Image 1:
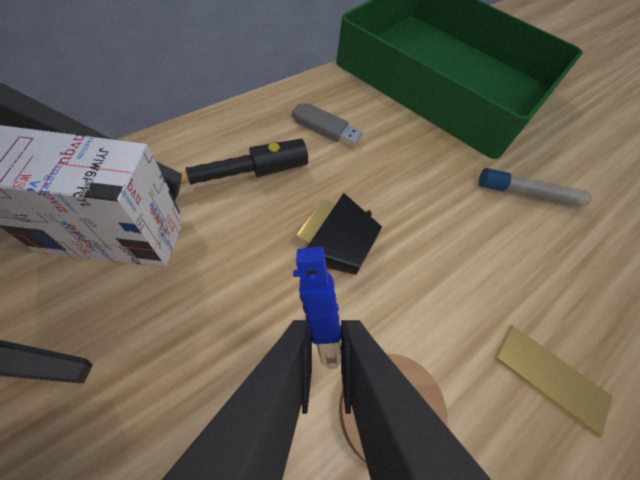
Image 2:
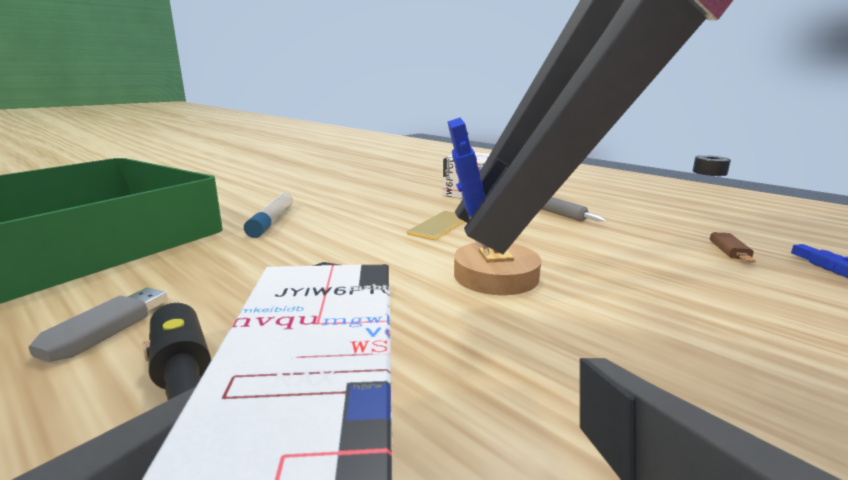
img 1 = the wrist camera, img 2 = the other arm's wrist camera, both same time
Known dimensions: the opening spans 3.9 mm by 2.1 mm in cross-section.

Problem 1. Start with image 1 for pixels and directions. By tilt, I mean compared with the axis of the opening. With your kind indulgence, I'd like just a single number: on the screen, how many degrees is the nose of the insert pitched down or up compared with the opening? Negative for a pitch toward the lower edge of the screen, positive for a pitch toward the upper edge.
-17°
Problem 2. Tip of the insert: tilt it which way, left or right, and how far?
12° to the left
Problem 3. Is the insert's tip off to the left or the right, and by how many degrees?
The right, 12°
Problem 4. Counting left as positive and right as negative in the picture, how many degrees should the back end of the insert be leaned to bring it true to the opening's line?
-12°
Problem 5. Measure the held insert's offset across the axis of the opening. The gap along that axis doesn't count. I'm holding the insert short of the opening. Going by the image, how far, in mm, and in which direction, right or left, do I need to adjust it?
28.0 mm, right
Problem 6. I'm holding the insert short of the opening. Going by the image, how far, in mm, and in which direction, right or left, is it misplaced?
28.0 mm, left
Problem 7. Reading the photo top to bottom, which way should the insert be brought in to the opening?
Toward the bottom
